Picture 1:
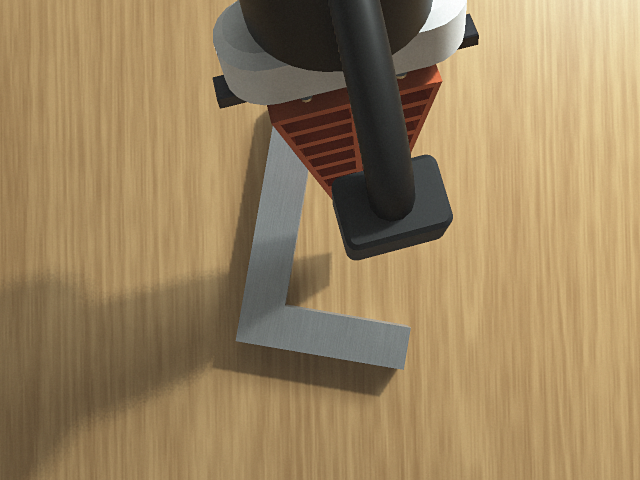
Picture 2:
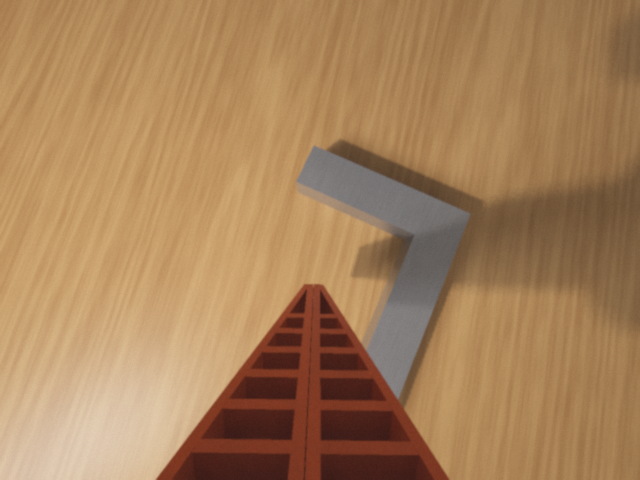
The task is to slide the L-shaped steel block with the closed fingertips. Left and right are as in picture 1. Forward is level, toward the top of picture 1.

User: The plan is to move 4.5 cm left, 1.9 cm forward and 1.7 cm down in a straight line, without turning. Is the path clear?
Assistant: No
